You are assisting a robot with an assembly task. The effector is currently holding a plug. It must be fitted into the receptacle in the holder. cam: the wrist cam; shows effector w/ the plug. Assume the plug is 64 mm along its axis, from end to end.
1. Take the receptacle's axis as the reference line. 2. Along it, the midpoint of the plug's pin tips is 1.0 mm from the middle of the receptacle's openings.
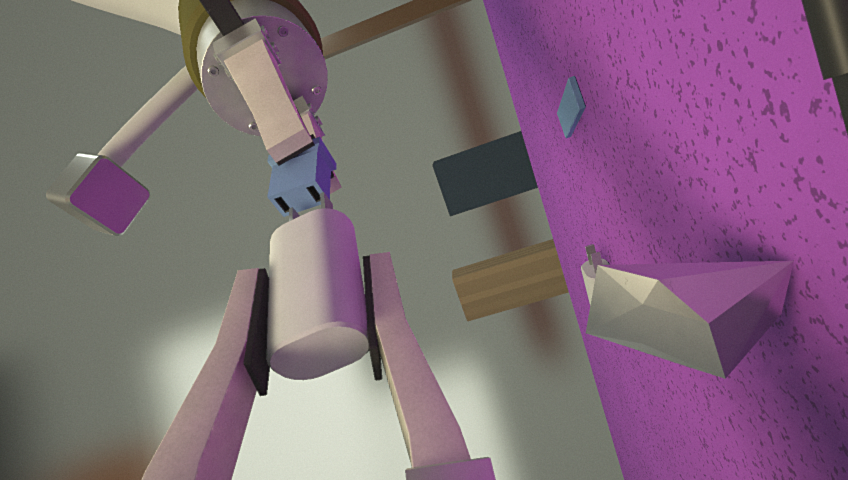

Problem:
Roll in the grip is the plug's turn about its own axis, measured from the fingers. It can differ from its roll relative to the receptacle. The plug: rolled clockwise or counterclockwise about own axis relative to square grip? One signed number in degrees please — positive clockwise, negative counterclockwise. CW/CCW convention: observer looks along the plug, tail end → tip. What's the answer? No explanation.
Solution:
-21
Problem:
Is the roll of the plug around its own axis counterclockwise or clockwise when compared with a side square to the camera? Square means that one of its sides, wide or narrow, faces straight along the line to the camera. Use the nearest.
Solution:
counterclockwise
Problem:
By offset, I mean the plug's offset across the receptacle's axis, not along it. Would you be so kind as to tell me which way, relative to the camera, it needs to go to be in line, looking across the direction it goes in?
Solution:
Toward the camera
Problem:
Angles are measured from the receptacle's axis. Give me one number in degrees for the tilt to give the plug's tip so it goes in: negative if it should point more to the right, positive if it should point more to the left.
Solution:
-5°
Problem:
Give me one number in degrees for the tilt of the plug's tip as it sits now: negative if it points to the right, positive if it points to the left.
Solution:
+5°
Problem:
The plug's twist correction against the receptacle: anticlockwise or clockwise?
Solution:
The twist correction is clockwise.
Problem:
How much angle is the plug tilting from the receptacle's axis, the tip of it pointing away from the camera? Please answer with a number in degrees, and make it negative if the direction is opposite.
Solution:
6
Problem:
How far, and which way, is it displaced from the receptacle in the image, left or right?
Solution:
4.4 mm right
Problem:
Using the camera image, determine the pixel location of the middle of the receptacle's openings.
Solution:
[298, 199]
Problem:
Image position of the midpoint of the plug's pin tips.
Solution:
[310, 205]
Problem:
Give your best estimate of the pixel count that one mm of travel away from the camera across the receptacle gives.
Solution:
2.1
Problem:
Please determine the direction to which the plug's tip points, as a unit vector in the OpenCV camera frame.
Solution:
[-0.18, -0.67, 0.72]
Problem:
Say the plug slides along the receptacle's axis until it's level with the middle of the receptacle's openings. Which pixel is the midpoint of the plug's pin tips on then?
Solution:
[311, 203]
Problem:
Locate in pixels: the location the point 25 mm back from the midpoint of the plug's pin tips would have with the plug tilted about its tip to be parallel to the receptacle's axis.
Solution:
[306, 258]
